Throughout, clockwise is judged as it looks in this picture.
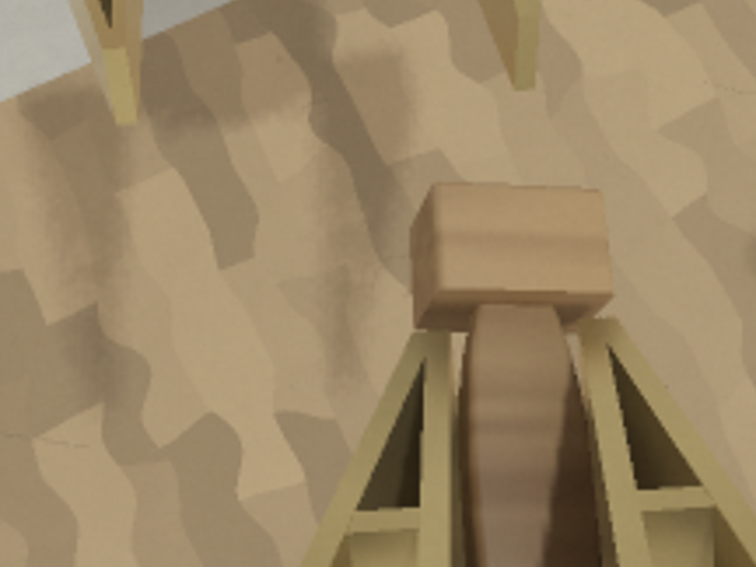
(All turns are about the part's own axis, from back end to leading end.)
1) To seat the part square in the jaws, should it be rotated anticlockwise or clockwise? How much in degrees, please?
17° anticlockwise
